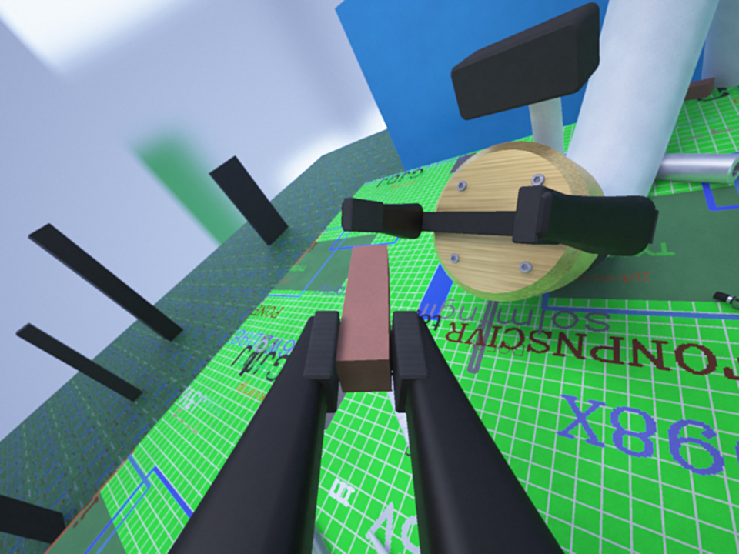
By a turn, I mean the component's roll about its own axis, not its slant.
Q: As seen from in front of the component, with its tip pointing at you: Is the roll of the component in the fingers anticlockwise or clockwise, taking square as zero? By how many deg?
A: clockwise, 7°
